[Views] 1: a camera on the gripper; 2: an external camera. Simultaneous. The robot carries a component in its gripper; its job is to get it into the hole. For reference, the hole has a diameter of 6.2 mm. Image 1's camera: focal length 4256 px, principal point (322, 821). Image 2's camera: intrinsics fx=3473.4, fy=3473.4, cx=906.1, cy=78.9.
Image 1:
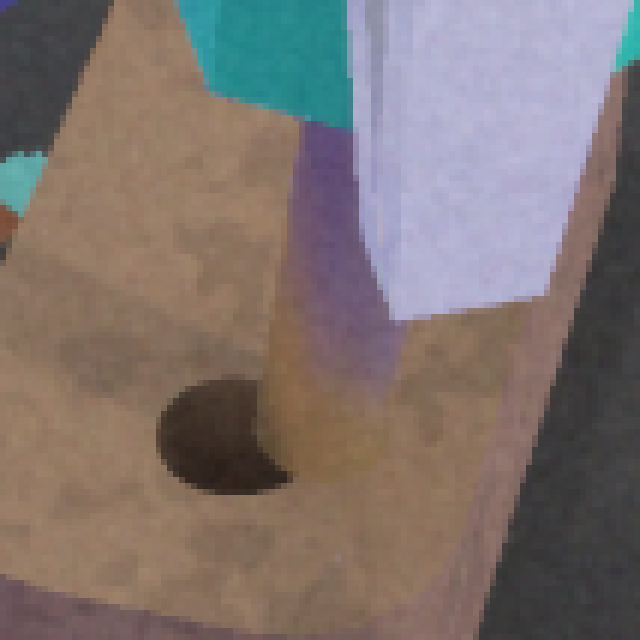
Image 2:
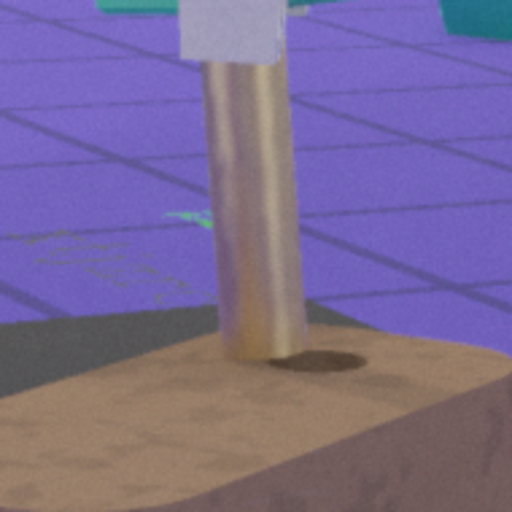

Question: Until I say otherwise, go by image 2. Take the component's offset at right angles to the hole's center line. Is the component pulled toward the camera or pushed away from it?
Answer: pushed
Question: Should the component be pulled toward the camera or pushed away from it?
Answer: pulled
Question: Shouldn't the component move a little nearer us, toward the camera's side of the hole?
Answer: Yes
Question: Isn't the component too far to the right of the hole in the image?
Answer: No
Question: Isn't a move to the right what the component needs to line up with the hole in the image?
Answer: Yes
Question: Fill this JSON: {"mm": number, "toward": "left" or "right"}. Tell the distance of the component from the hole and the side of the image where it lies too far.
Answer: {"mm": 3.1, "toward": "left"}
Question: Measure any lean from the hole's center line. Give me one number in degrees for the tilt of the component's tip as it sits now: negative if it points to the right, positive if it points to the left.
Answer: -5.5°
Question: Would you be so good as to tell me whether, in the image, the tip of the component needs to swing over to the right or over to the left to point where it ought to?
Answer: It needs to swing 5.5° over to the left.
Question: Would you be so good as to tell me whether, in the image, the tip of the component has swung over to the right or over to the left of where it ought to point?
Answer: It has swung 5.5° over to the right.
